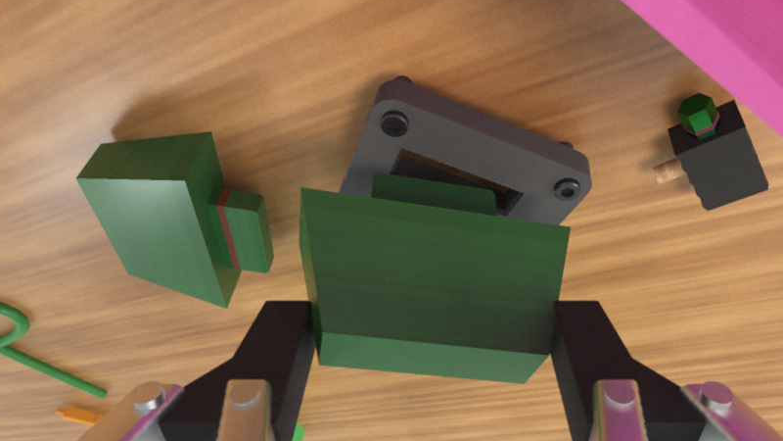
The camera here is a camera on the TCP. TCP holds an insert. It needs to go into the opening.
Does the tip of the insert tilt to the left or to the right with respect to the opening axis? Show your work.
Tip at [432, 190]
30 mm back along its center line: [432, 297]
If it were straight, that would be at [418, 294]
The difference has a component of 13.5 px to the right
At about 4.89 px/mm, that's 13.5 / 4.89 = 2.8 mm
Its back end leans asin(2.8 / 30) = 5° that way, so its tip points to the left
So: Left

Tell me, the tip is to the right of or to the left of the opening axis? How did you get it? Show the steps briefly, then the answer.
Tip at [432, 190], opening at [456, 184]
Gap along the axis ≈ 2.6 mm
Pushed straight in, it lands at [433, 183]
Its miss has a component of 23.5 px to the left
Scale that way ≈ 4.15 px/mm
Offset = 23.5 / 4.15 = 5.7 mm
So: Left

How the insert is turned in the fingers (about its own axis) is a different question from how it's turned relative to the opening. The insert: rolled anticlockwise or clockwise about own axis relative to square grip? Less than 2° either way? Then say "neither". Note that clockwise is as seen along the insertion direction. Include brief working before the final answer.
Across its tip, its midline runs from [374, 181] to [487, 198]
Square in the fingers, that would run from [374, 190] to [489, 190]
So it's rolled about 12° clockwise
So: Clockwise

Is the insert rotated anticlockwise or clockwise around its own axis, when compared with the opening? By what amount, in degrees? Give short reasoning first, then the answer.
Across its tip, its midline runs from [374, 181] to [487, 198]
Matched to the opening, that would run from [376, 175] to [484, 204]
So it's rolled about 9° anticlockwise
So: 9° anticlockwise

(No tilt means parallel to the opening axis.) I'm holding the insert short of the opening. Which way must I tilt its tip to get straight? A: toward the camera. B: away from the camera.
B
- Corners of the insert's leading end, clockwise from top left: [376, 172], [491, 190], [483, 207], [373, 190]
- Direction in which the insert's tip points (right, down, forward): [0.00, -0.80, 0.59]
